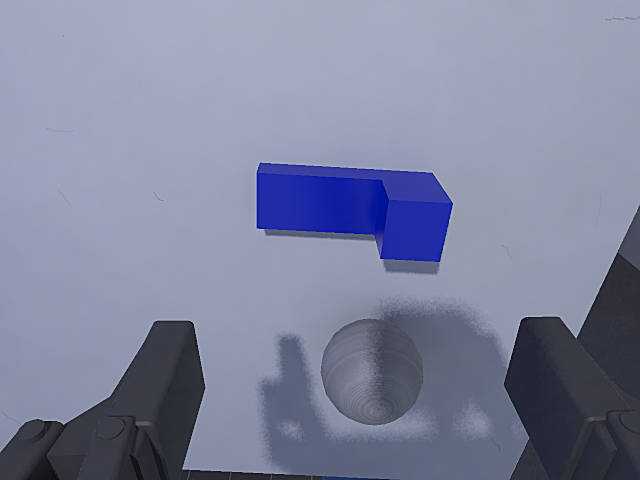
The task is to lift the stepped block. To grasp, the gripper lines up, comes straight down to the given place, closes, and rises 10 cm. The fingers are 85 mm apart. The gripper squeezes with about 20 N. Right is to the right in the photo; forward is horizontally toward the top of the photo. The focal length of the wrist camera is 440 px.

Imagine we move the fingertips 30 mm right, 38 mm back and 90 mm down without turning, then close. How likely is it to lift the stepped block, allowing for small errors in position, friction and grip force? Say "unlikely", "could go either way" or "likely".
unlikely

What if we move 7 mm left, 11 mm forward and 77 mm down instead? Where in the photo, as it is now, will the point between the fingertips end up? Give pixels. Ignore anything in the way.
(324, 203)

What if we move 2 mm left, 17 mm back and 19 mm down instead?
(344, 353)

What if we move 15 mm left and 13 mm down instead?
(300, 324)

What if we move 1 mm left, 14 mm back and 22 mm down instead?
(345, 340)

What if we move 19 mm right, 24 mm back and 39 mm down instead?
(395, 327)

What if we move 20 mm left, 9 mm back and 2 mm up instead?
(283, 383)

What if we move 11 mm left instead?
(316, 354)
